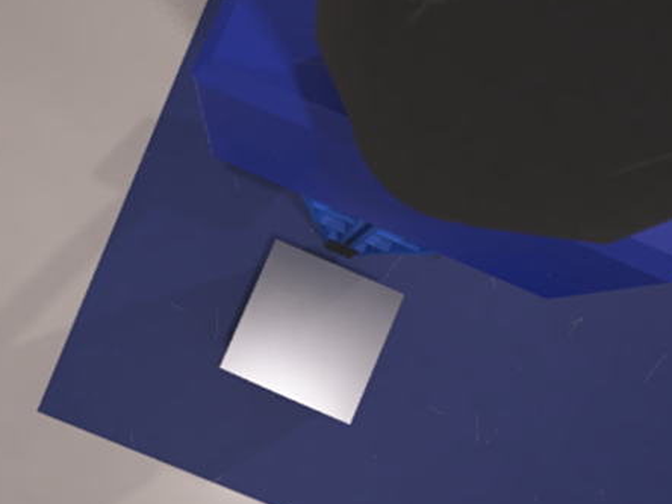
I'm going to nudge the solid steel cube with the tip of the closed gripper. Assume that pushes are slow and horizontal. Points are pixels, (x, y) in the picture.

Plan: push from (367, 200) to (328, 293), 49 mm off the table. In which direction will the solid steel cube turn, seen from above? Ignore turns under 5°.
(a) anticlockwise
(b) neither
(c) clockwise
b
